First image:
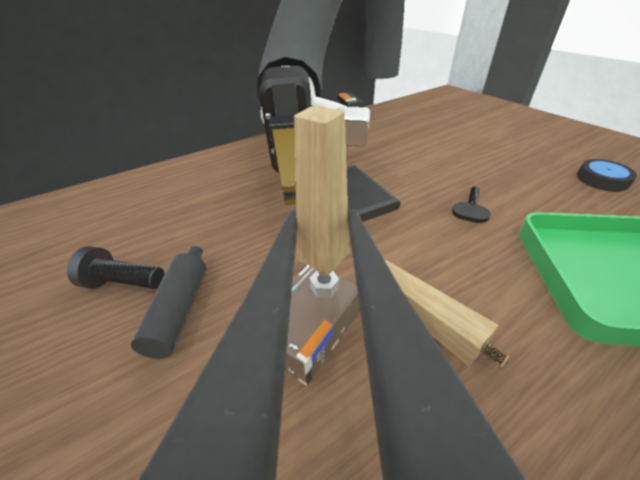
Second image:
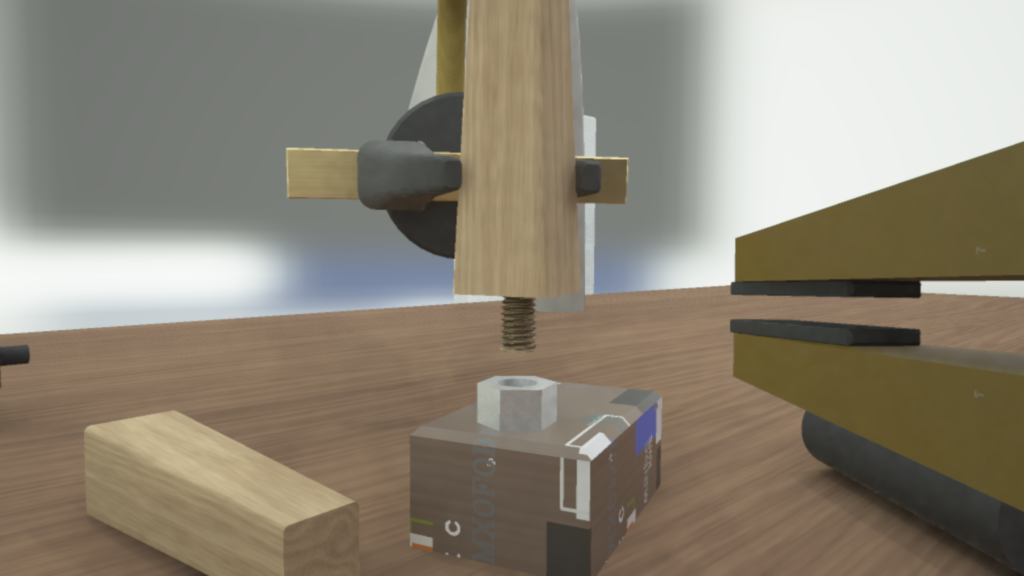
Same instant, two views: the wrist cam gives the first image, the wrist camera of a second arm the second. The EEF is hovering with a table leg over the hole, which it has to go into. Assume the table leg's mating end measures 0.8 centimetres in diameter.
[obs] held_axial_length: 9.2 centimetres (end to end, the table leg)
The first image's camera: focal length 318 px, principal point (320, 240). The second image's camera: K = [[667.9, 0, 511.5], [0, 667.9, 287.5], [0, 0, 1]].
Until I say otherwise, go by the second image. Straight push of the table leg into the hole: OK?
Yes. It's lined up and straight, so push it straight in.
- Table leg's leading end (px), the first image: (323, 270)
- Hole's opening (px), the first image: (324, 278)
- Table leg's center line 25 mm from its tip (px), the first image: (322, 238)
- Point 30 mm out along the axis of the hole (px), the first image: (323, 241)
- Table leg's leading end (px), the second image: (518, 350)
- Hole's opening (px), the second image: (517, 382)
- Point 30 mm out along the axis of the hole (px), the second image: (518, 245)
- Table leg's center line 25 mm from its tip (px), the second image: (519, 236)
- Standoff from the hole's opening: 7.1 mm
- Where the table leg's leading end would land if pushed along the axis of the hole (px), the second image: (518, 382)
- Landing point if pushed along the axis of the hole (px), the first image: (323, 278)
